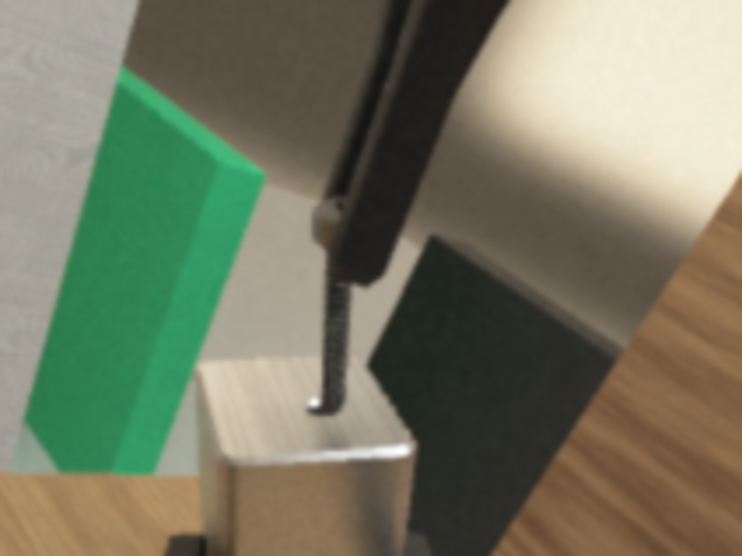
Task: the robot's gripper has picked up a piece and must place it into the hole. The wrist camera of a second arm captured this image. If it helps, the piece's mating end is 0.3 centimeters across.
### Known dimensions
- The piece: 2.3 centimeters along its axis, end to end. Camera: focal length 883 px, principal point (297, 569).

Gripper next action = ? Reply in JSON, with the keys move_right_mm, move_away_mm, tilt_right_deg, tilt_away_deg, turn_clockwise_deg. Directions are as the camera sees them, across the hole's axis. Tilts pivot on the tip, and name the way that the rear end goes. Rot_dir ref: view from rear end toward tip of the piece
{"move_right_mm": -1.3, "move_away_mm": 3.0, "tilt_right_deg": 1, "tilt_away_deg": 9, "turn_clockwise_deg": 0}
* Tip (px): (332, 406)
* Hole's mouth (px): (322, 408)
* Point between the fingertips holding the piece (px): (342, 262)
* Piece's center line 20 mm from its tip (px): (340, 239)
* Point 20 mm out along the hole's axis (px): (331, 237)
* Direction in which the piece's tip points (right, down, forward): [-0.01, 0.71, 0.71]
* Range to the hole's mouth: 10.8 cm
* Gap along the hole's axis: 2 mm
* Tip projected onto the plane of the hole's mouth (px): (332, 420)
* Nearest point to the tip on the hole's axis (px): (322, 394)
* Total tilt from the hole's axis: 9.3°
